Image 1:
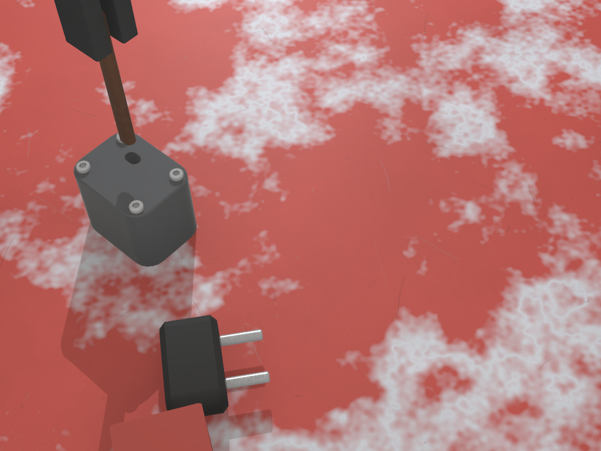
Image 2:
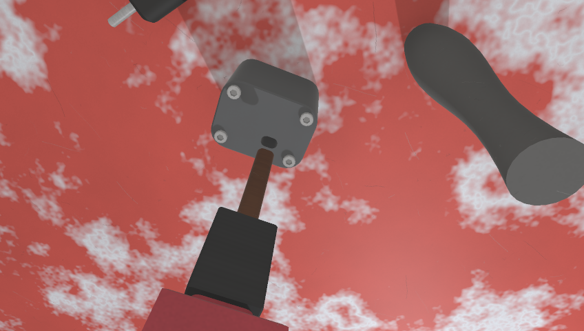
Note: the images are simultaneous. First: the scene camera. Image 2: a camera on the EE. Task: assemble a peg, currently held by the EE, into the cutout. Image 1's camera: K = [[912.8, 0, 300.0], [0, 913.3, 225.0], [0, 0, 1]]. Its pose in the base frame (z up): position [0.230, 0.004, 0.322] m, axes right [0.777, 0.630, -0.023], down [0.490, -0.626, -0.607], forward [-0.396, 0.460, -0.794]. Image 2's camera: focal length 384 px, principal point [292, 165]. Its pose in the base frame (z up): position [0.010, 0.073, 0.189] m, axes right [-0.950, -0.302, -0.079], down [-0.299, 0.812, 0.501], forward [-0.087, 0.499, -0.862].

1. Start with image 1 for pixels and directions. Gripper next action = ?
It's lined up and straight, so guide it straight in.
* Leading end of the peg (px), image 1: [128, 139]
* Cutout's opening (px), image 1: [132, 158]
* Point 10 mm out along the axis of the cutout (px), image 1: [128, 141]
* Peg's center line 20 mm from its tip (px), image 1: [119, 104]
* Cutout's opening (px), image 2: [269, 142]
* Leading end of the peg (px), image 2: [265, 154]
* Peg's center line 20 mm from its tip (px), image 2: [258, 179]
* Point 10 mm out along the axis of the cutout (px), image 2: [266, 152]
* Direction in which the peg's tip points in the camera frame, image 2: [0.08, -0.50, 0.86]
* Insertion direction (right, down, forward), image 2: [0.08, -0.50, 0.86]
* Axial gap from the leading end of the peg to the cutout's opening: 11.7 mm
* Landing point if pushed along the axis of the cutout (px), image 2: [269, 142]
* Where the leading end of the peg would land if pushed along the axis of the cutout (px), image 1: [132, 158]
